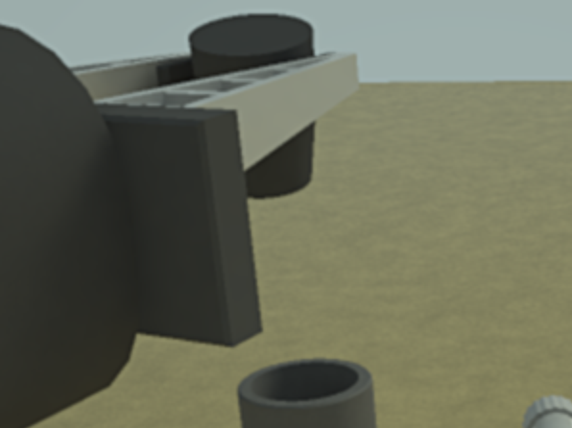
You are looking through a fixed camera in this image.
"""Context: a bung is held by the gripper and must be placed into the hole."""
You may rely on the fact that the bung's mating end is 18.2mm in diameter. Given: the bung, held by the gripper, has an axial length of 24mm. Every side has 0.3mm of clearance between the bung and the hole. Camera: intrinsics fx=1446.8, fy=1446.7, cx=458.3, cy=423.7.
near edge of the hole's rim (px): (307, 400)
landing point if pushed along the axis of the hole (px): (289, 378)
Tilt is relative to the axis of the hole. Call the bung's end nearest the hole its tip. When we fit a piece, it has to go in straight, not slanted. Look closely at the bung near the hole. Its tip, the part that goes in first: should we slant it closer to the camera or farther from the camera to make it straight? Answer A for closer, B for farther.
A
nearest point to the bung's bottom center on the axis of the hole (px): (283, 181)
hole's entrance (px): (304, 381)
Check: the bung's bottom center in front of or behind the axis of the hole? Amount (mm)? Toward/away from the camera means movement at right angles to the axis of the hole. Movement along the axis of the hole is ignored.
behind, 2.3 mm
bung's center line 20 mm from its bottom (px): (254, 61)
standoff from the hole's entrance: 34.8 mm
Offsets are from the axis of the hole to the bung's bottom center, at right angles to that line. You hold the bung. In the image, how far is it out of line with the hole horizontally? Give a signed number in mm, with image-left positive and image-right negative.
+2.6 mm
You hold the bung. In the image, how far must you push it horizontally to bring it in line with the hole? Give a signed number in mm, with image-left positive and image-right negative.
-2.6 mm
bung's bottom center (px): (267, 179)
